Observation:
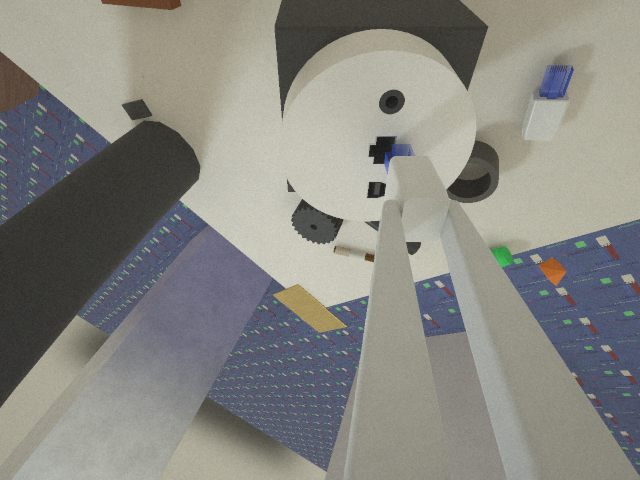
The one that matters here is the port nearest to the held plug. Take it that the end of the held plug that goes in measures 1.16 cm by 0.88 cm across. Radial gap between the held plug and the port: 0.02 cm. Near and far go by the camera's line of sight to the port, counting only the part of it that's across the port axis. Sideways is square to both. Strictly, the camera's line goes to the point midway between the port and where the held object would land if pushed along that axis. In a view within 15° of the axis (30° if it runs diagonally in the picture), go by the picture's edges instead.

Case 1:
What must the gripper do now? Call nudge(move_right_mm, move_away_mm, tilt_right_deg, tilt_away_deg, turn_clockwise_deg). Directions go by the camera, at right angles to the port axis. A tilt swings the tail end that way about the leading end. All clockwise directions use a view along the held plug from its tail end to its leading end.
nudge(-4.8, -4.5, -2, 6, 0)
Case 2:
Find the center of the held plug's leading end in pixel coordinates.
[398, 157]
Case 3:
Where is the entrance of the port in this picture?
[383, 150]
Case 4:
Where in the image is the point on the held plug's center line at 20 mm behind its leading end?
[409, 185]
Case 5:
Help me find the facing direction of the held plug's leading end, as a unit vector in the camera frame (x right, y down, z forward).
[0.00, -0.65, 0.76]
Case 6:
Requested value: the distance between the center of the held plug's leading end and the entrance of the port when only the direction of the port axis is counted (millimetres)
1 mm
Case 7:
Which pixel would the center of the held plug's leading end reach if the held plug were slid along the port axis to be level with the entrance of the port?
[398, 156]
